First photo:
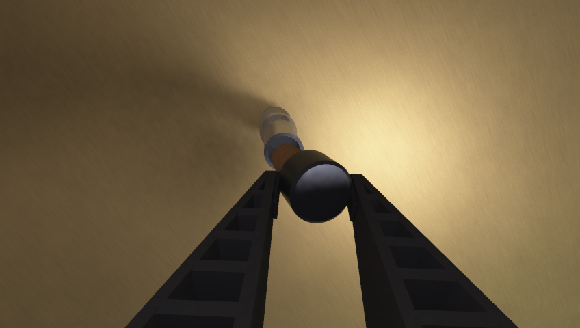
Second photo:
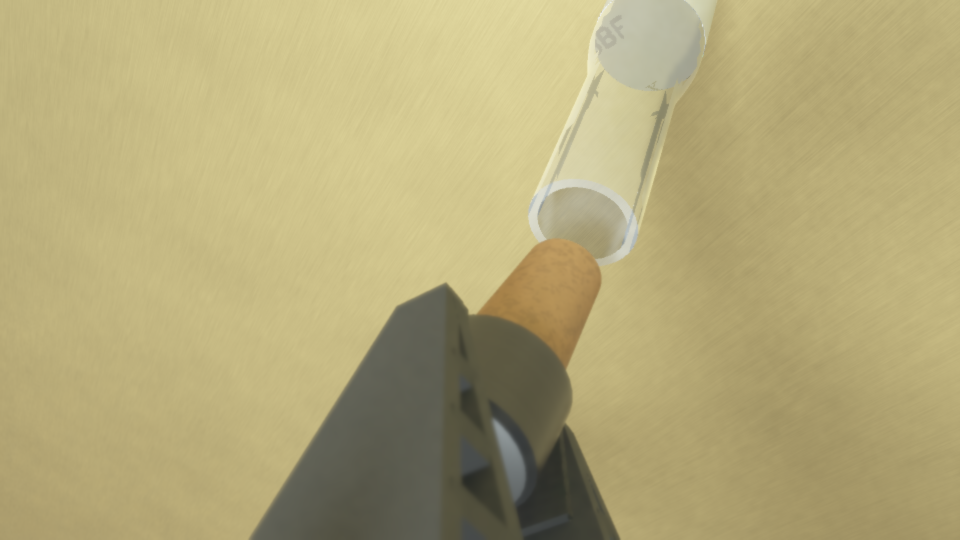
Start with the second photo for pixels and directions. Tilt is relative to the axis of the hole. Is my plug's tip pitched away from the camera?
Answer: Yes.
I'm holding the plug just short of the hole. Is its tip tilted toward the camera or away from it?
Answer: Away from the camera.
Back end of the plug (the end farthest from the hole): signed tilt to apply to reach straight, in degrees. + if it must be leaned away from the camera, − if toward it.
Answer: 9°
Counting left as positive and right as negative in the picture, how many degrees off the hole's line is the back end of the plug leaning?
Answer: 7°
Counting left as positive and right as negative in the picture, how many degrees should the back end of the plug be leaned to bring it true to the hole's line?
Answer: -7°
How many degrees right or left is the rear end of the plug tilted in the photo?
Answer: 7° left.
